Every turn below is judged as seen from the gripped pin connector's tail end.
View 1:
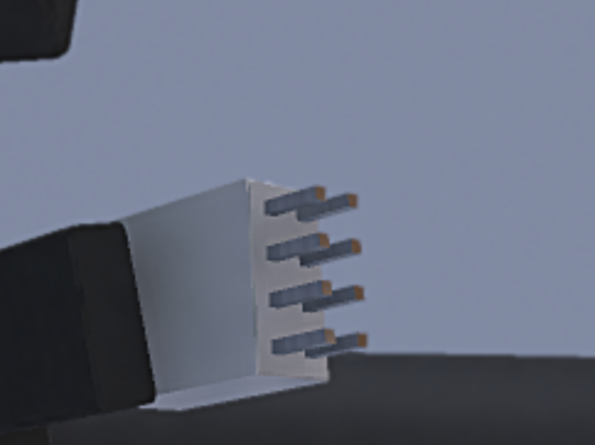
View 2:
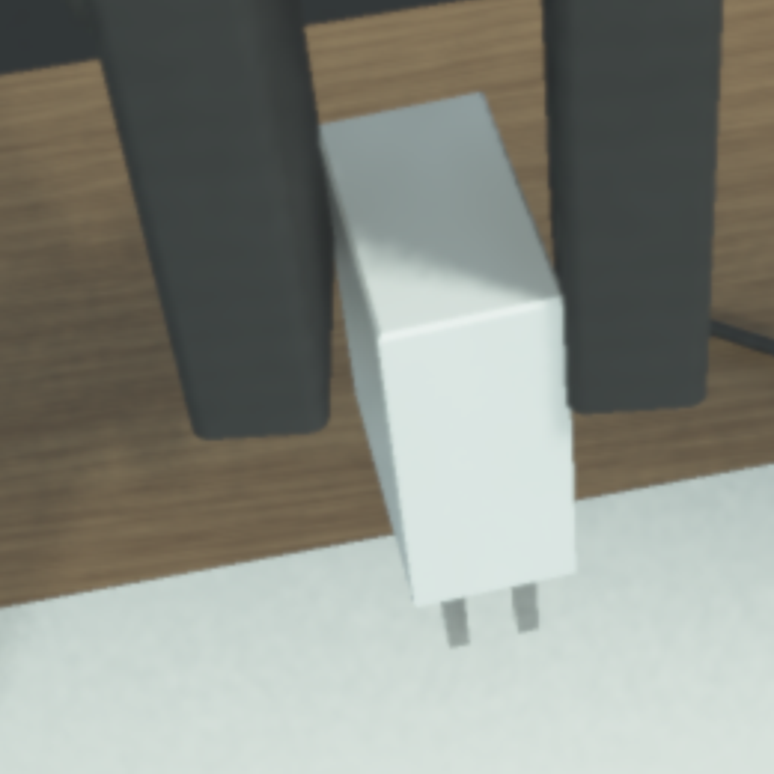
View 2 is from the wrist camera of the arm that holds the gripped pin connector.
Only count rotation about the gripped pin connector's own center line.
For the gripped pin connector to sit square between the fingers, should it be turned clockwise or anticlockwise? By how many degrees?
clockwise, 11°
